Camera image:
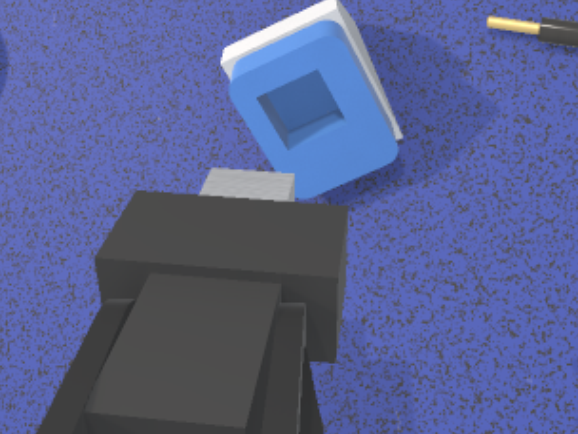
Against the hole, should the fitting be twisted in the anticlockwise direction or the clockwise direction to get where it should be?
anticlockwise

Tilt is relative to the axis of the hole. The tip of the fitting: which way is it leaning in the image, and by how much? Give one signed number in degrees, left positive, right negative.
-9°

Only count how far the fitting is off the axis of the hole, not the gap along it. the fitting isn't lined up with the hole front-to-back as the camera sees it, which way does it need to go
back, away from the camera

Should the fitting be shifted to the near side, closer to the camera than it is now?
No

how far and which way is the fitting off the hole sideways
11.7 mm left

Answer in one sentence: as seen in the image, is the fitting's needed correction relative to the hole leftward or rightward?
Its needed correction is rightward.
